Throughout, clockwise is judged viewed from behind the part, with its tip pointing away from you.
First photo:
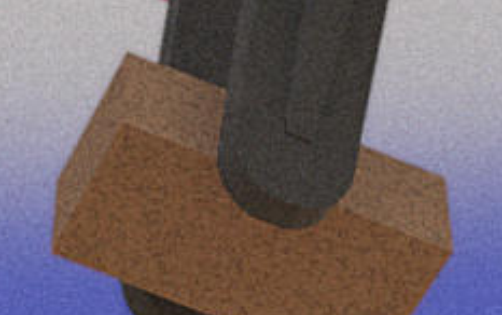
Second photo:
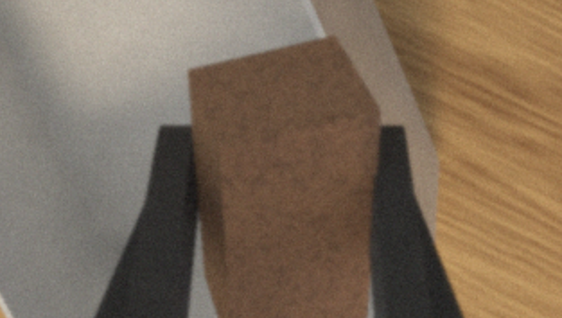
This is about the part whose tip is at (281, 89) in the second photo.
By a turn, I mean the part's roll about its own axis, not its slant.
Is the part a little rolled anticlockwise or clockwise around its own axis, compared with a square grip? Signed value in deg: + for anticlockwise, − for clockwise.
-19.9

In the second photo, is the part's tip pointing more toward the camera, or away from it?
Toward

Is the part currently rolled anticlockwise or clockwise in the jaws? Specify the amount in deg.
Clockwise, 19.9°
